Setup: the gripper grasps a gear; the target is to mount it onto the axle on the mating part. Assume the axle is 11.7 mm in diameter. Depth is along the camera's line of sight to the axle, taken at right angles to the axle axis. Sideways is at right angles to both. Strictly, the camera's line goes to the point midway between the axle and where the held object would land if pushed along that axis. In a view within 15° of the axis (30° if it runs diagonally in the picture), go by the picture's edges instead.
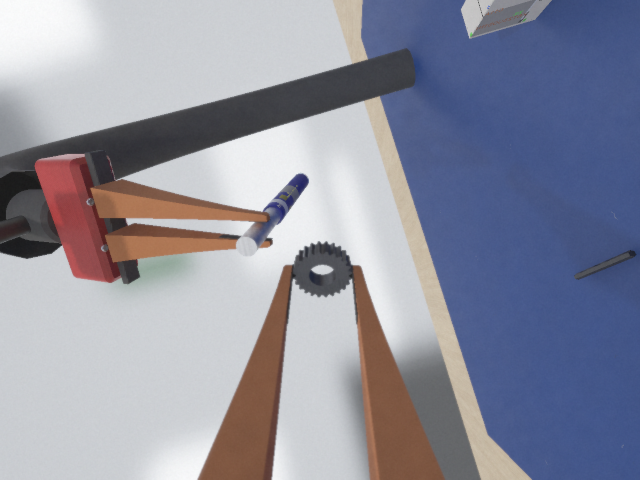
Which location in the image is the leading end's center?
[322, 264]

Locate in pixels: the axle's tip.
[246, 246]

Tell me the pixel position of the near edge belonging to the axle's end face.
[250, 238]

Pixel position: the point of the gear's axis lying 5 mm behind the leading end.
[322, 270]

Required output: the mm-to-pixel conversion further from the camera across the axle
1.6

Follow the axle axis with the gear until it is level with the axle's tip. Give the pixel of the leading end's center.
[323, 261]

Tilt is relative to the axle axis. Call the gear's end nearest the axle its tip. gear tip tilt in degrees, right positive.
-12.2

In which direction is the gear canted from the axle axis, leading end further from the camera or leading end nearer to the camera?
Nearer

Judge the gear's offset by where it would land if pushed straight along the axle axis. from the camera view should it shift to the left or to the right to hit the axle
to the left

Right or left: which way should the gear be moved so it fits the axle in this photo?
left
